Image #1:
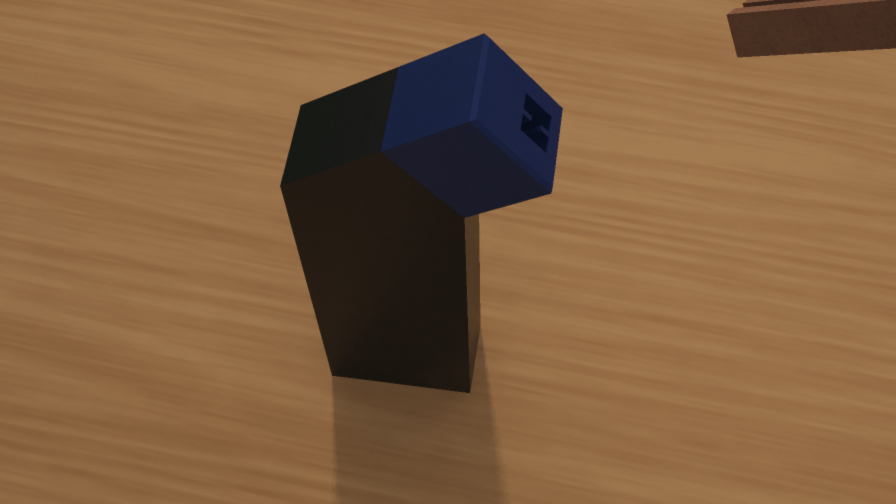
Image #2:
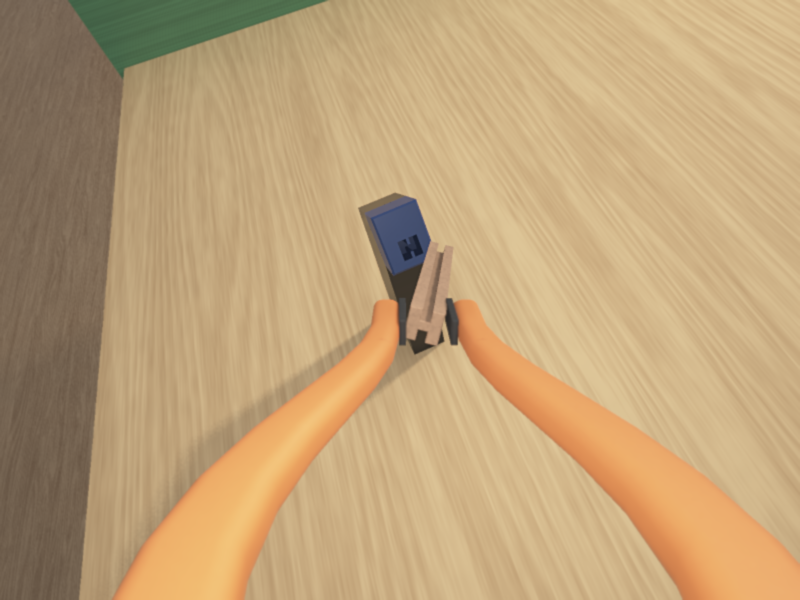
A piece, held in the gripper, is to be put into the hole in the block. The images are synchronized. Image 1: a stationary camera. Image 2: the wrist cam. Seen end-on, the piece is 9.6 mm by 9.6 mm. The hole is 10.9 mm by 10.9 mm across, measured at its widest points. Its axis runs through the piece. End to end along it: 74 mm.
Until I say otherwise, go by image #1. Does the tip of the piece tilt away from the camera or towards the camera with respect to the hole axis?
away
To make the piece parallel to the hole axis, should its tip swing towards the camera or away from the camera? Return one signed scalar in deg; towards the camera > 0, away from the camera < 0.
14.5
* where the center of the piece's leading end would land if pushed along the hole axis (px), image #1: [523, 102]
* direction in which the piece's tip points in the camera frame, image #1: [-0.66, -0.07, 0.74]
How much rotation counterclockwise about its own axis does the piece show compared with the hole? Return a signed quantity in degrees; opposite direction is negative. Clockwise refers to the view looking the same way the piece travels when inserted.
-33.3
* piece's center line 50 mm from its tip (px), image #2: [430, 296]
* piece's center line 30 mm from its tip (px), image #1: [875, 16]
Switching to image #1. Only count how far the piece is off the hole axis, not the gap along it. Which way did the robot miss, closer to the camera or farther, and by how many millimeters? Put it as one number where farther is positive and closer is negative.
-3 mm
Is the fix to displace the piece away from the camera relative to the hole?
Yes
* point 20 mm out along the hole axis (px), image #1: [607, 100]
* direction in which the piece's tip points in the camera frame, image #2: [0.13, -0.35, 0.93]
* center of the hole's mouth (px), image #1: [536, 123]
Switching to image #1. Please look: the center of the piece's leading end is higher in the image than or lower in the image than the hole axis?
higher
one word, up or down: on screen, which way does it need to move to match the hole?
down
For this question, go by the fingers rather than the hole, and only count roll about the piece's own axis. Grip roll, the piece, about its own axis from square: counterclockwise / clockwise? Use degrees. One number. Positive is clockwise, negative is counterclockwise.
12.3
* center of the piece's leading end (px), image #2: [439, 255]
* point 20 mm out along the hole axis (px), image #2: [419, 254]
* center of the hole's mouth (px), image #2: [410, 247]
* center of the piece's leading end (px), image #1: [743, 27]
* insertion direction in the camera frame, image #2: [-0.19, -0.26, 0.95]
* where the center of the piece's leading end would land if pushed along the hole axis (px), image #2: [410, 235]
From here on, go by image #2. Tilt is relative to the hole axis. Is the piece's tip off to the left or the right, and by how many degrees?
The right, 18.1°
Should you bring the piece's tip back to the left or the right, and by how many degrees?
The left, 18.1°
